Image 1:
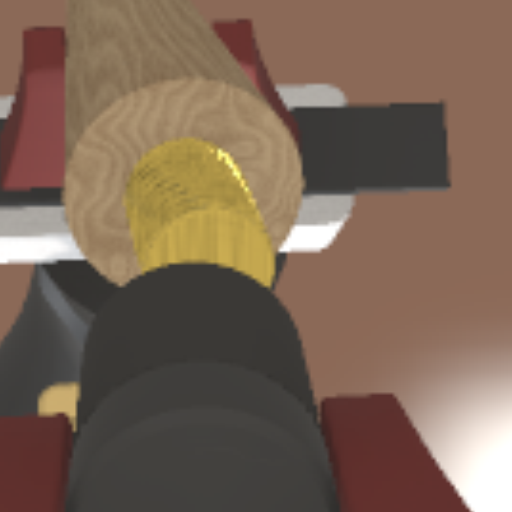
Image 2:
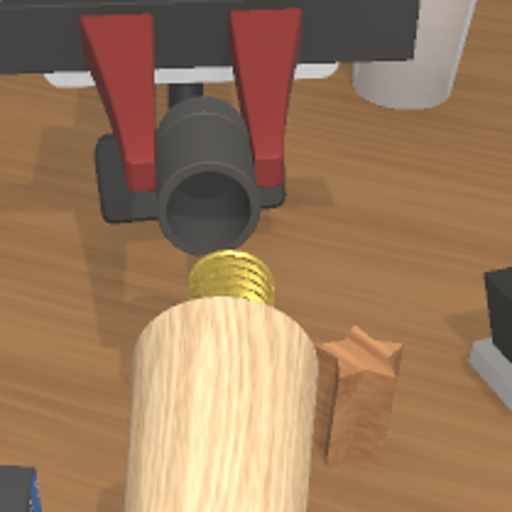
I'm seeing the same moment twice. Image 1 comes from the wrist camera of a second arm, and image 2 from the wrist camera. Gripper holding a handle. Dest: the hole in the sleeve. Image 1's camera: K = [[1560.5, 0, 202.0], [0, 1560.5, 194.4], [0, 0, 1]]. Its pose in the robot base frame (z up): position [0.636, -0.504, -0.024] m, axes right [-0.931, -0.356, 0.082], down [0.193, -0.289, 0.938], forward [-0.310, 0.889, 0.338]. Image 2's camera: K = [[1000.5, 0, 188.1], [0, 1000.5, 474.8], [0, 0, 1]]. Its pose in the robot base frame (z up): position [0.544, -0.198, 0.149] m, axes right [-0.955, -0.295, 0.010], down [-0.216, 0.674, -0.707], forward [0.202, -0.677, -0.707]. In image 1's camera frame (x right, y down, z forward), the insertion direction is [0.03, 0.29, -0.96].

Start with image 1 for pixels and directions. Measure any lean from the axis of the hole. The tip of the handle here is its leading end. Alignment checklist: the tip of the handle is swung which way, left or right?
right

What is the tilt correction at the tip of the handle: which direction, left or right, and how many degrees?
Left, 6°

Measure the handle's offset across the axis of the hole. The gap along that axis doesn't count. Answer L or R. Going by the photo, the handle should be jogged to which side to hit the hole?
L

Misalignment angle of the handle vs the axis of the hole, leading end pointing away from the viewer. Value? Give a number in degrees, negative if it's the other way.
8

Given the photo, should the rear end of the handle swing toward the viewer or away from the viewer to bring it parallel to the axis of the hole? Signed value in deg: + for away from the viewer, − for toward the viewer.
8

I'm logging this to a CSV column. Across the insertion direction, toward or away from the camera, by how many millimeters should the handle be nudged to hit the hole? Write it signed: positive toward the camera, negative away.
1.3

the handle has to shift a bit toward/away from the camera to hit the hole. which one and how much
toward, 1.3 mm

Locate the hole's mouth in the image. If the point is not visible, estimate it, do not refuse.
[192, 364]

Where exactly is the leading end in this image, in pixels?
[210, 271]

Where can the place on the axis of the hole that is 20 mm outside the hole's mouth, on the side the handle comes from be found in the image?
[188, 292]

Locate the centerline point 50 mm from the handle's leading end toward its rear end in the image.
[159, 115]

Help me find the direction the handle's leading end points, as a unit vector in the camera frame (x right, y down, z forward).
[0.14, 0.40, -0.90]

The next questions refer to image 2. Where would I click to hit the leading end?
[230, 283]

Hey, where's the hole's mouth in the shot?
[208, 211]

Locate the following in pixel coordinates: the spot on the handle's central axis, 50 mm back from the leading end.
[215, 496]

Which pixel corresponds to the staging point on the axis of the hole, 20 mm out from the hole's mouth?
[213, 261]

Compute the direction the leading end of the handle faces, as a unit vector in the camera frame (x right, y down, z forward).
[0.07, -0.76, 0.64]

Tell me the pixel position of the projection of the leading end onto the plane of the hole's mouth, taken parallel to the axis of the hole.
[221, 205]

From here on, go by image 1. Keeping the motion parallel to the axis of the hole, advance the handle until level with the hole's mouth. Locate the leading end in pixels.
[220, 374]
